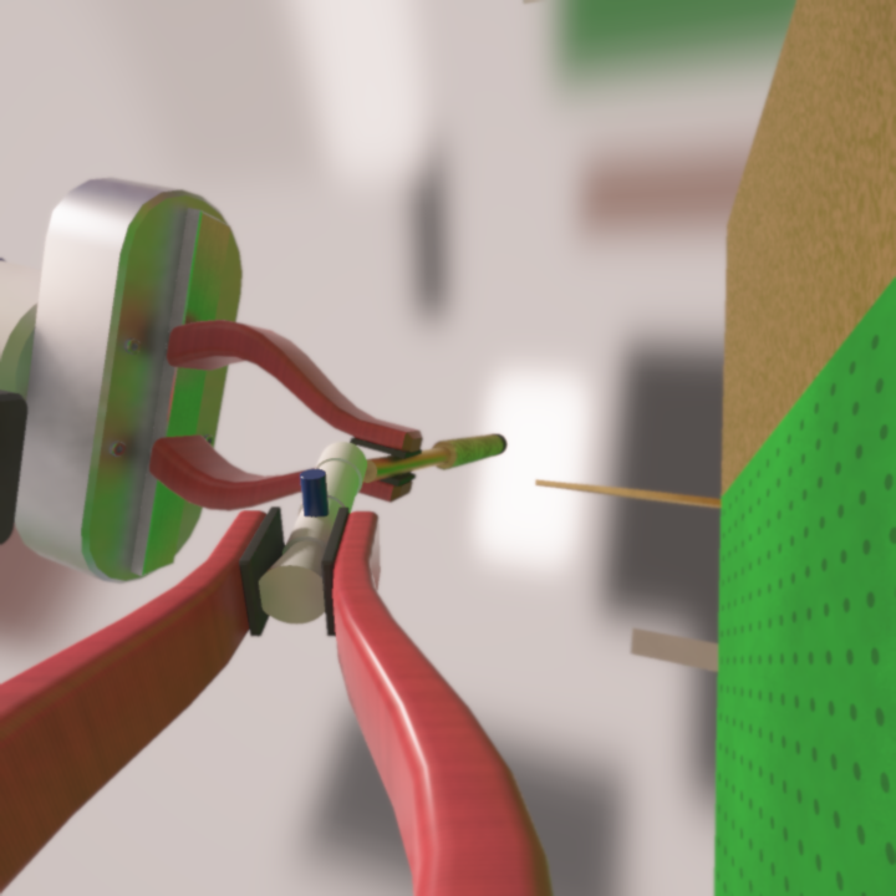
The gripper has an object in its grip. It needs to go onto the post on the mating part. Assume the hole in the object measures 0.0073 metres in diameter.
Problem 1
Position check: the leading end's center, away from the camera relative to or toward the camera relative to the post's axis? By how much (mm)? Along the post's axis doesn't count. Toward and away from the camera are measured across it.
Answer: 4.8 mm away
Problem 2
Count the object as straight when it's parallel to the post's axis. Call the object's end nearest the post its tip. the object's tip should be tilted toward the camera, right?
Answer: yes
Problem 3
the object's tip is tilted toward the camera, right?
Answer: no
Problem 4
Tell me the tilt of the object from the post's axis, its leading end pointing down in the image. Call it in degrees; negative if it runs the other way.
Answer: -23
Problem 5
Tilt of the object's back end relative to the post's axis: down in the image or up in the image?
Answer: down
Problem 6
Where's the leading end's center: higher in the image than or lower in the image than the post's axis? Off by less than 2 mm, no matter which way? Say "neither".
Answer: higher
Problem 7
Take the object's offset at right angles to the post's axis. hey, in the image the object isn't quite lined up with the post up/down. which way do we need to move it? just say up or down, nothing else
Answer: down
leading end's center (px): (344, 462)
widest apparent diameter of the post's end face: 23 px
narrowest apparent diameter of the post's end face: 20 px
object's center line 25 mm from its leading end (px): (327, 505)
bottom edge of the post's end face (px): (368, 482)
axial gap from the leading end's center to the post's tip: 3.2 mm
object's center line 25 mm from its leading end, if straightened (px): (285, 472)
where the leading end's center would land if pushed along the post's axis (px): (350, 461)
